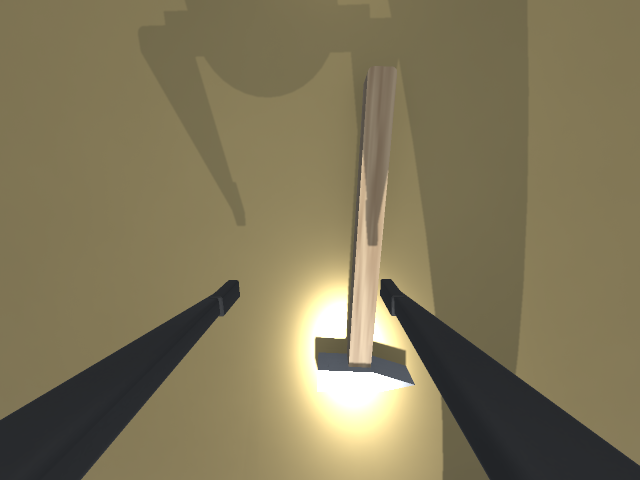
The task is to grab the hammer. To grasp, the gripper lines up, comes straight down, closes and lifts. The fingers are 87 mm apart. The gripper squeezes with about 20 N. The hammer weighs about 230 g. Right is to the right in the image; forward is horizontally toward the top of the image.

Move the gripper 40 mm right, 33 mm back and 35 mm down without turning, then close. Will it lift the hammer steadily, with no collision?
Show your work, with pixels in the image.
Open fingertips: (308, 308) and (417, 308)
Their height above the table: 8 mm
Way in: clear.
The fingers overlap it by 7 mm from their tips.
Width at the pads: 18 mm
Once gripped, the pads press on it head-on.
Weight: about 230 g
Center of mass: (356, 353), 41 mm horizontally from the middle of where it's gripped
The pads can hold that.
Answer: Yes
